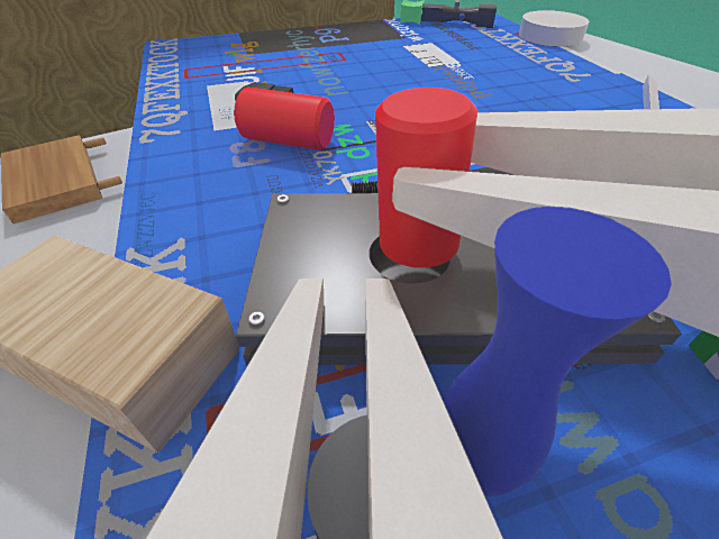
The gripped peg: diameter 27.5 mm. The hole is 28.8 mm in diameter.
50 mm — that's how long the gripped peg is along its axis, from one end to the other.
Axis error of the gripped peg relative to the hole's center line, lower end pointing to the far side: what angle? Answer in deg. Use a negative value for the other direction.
-1

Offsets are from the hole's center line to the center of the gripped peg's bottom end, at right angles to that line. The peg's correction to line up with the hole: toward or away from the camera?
Toward

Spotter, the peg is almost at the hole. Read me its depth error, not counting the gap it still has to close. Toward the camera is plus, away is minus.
-1.6 mm

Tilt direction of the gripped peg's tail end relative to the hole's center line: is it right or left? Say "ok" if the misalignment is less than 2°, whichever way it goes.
Left

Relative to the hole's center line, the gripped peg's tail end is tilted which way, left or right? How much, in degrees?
4° left

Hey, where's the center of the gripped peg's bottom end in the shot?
(419, 245)

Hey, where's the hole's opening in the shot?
(409, 254)

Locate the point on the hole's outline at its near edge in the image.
(405, 283)

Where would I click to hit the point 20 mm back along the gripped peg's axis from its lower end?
(421, 196)

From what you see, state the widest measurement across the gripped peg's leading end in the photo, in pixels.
67

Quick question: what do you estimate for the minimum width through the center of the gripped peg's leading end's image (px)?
43

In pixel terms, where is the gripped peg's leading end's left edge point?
(385, 242)

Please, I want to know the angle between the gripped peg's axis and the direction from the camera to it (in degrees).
50

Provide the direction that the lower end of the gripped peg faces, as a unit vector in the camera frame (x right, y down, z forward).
[0.06, 0.72, 0.69]

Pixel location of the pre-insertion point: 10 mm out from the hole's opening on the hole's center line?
(411, 232)

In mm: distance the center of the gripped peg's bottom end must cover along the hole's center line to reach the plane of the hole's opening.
3.3 mm

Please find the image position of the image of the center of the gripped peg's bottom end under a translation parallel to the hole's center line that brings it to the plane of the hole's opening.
(418, 252)

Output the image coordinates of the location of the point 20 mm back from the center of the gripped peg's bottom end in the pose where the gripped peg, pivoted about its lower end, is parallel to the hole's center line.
(425, 197)
